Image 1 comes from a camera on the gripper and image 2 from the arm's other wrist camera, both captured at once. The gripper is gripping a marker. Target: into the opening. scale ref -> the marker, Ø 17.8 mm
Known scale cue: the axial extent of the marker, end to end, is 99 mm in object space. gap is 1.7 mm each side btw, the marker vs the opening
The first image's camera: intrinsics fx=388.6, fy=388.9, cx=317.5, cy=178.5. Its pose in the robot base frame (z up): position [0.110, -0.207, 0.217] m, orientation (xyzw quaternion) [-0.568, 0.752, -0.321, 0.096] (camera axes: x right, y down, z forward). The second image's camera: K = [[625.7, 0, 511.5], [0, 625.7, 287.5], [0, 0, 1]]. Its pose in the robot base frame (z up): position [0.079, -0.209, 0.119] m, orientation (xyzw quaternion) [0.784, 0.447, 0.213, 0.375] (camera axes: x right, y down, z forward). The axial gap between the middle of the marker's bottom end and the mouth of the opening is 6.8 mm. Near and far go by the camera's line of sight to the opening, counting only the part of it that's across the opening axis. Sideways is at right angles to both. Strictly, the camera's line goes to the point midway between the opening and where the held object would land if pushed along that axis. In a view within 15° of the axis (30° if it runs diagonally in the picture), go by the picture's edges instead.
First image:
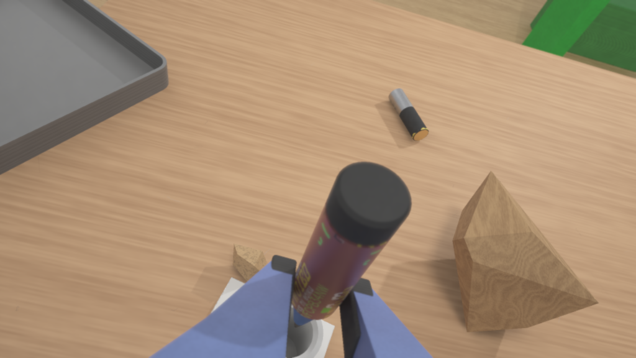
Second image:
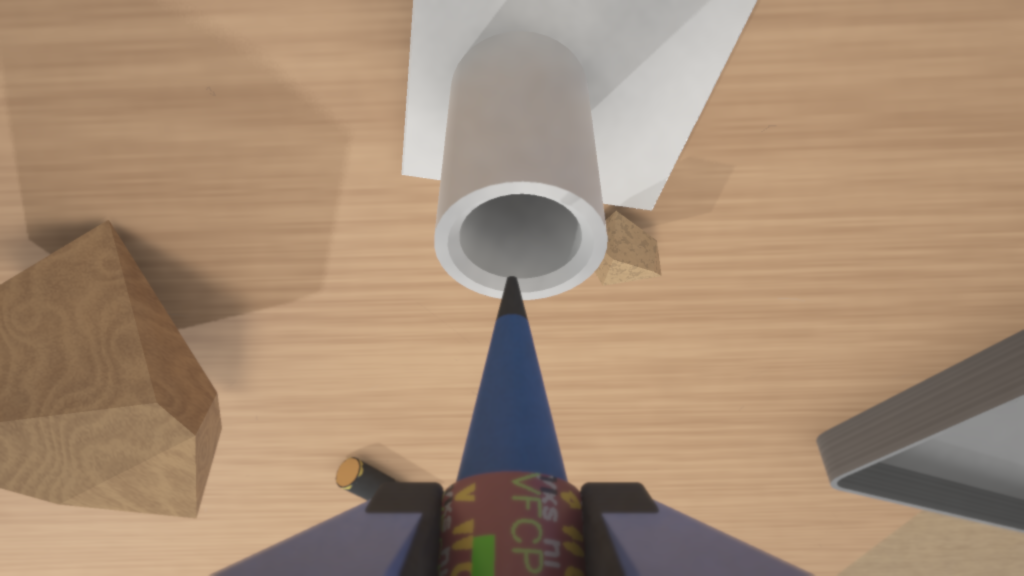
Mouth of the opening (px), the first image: (289, 330)
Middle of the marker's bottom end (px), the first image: (296, 325)
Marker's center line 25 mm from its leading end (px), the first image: (308, 305)
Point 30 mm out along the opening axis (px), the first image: (303, 306)
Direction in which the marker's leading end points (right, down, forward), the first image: [-0.22, 0.59, 0.78]
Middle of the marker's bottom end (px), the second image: (512, 279)
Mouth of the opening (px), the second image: (520, 247)
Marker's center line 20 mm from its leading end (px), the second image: (512, 385)
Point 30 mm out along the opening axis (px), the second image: (522, 404)
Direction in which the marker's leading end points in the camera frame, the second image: [0.00, -0.78, 0.63]
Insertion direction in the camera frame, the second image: [0.00, -0.78, 0.63]
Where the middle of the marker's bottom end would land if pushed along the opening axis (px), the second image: (512, 248)
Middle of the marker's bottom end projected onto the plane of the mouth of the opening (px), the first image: (293, 330)
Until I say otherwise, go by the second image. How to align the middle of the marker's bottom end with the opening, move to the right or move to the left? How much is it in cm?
Right, 0.15 cm
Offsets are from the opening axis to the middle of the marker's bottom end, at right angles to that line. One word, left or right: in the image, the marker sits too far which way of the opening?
left
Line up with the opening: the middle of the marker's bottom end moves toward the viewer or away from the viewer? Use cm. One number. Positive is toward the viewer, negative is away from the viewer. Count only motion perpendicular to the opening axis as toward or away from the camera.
+0.04
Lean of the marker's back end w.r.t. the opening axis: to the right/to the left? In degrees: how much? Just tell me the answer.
0 degrees
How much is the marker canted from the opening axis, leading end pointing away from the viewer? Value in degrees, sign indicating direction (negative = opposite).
0
